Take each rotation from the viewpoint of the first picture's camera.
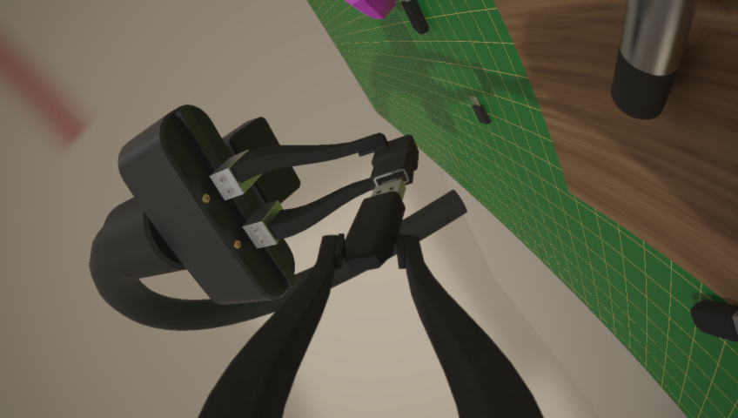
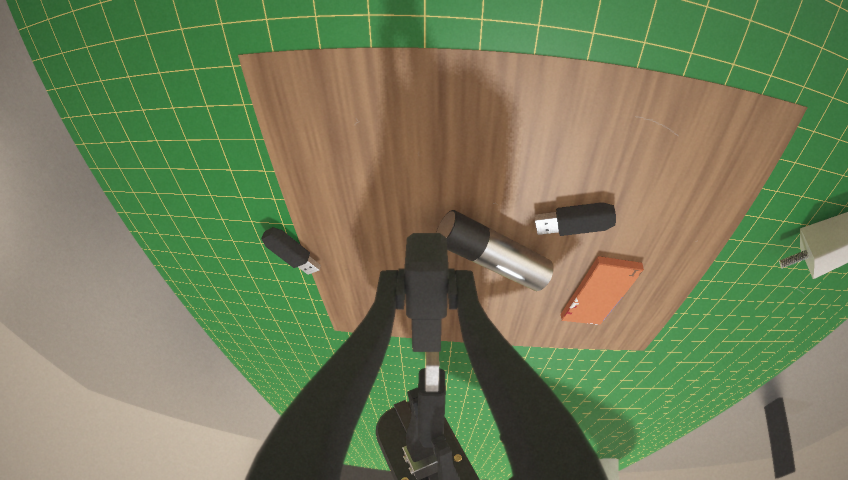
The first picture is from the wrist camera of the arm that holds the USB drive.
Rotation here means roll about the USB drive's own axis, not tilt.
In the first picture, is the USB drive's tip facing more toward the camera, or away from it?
Away
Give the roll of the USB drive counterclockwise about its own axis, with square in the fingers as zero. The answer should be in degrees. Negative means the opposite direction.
26
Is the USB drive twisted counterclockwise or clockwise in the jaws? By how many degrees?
Counterclockwise, 26 degrees
